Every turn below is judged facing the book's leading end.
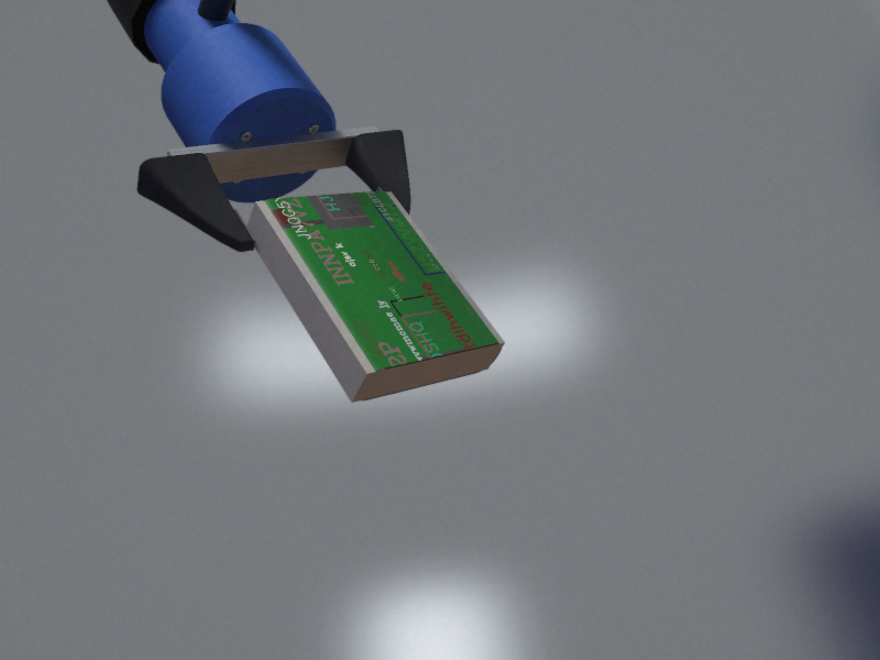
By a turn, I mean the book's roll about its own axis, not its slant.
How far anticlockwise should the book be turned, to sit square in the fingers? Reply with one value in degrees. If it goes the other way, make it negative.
5.8
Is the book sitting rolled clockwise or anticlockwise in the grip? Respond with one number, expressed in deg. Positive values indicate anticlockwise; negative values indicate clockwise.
-5.8
